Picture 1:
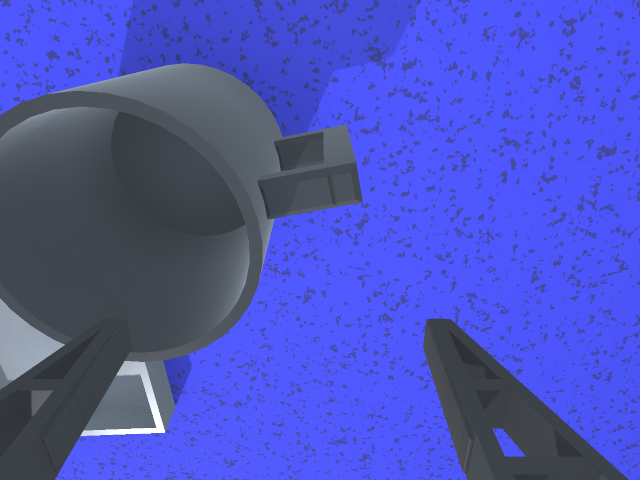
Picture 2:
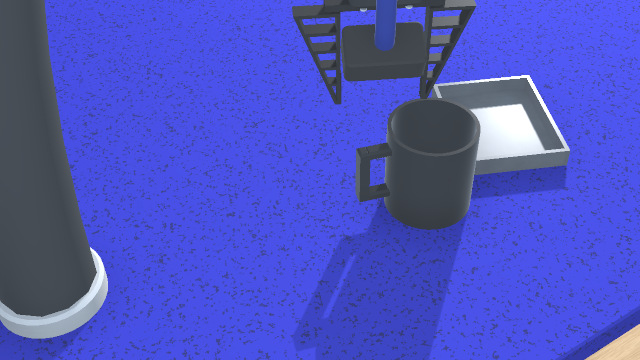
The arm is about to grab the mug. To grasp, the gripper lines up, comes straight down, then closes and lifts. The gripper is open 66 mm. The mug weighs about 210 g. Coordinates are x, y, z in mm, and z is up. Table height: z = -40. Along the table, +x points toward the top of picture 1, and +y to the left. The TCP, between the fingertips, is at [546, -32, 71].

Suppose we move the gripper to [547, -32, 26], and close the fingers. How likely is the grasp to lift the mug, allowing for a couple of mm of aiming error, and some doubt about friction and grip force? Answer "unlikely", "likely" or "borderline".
likely

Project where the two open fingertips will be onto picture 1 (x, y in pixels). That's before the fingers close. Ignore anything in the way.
[183, 242] and [392, 241]

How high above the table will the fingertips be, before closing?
66 mm
